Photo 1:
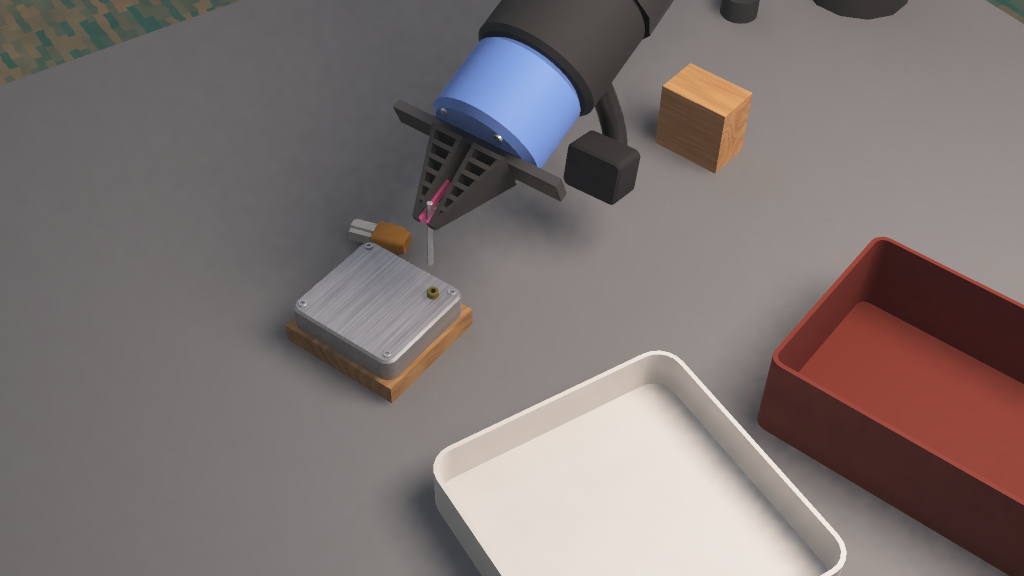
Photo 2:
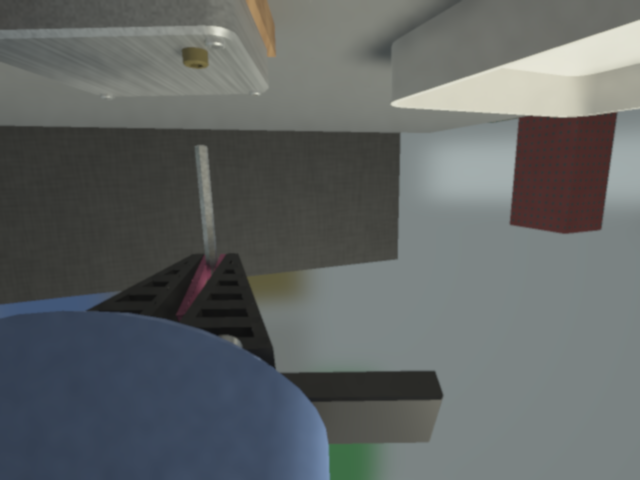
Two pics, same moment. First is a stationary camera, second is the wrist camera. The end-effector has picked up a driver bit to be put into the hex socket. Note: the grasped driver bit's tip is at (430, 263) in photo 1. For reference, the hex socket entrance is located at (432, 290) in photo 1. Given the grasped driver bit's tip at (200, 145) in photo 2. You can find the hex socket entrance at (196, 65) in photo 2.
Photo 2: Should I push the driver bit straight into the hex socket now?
Yes. It's lined up and straight, so guide it straight in.
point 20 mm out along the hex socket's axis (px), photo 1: (431, 264)
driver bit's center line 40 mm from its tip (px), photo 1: (429, 208)
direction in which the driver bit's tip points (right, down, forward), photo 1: [-0.04, 0.68, 0.73]
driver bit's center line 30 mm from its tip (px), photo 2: (210, 251)
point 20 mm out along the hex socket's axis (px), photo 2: (202, 143)
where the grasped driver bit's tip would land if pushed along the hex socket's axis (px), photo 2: (194, 66)
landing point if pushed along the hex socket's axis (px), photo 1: (431, 290)
